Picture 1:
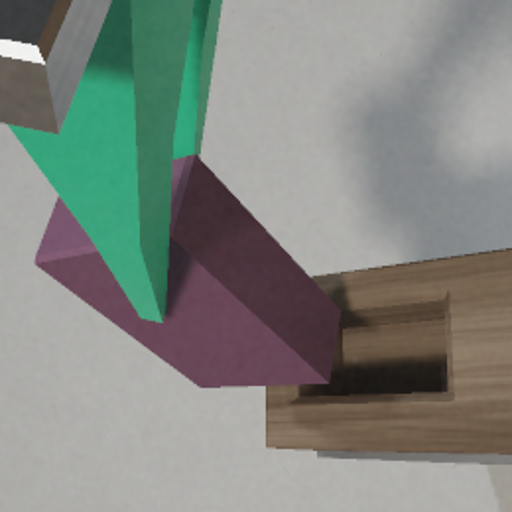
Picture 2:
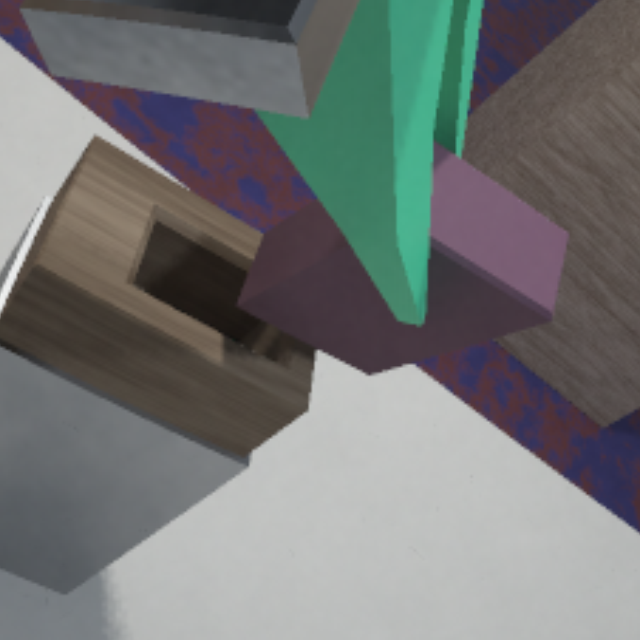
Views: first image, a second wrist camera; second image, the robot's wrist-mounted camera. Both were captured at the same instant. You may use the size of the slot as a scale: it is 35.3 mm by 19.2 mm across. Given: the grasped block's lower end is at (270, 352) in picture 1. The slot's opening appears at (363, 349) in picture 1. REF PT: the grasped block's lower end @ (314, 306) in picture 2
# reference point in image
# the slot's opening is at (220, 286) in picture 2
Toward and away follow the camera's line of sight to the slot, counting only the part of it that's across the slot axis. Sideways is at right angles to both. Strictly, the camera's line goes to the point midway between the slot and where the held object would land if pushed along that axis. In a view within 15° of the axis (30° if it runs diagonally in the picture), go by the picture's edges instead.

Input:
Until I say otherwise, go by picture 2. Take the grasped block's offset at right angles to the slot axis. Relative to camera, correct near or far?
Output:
Near
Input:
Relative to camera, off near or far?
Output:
Far
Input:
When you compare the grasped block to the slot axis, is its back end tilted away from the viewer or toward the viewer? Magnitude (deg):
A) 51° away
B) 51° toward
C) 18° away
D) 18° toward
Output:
D
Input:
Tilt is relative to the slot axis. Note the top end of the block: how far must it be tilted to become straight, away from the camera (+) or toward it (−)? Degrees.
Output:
18°
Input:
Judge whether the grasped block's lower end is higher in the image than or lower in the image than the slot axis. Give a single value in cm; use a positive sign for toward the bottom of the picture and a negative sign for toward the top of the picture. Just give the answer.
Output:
1.7
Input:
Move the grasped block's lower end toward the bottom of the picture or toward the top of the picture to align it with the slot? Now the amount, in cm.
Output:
Up, 1.7 cm
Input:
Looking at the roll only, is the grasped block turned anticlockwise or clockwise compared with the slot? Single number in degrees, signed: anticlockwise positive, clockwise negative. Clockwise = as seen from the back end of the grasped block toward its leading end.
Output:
0
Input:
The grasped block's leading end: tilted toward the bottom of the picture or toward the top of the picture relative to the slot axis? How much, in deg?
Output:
Up, 7°
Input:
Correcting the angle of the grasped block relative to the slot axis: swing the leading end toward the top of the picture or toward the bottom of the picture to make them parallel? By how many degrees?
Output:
Down, 7°
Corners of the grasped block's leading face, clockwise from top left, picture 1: (221, 327), (338, 316), (327, 381), (207, 386)
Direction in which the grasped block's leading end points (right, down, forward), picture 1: [0.59, 0.50, 0.63]
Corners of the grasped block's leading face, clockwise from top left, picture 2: (264, 240), (383, 308), (364, 370), (239, 305)
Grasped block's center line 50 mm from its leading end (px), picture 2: (460, 240)
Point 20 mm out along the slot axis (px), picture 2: (271, 234)
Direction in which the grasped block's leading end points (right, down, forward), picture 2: [-0.59, 0.24, 0.77]
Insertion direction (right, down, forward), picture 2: [-0.65, 0.51, 0.57]
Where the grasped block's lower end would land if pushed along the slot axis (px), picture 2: (293, 325)
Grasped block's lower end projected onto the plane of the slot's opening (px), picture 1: (289, 356)
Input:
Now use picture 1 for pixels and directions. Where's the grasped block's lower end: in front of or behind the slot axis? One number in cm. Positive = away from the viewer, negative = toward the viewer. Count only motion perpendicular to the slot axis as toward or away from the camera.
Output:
1.8
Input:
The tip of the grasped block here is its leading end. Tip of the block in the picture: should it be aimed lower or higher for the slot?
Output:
higher
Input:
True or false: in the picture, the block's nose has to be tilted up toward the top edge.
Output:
True
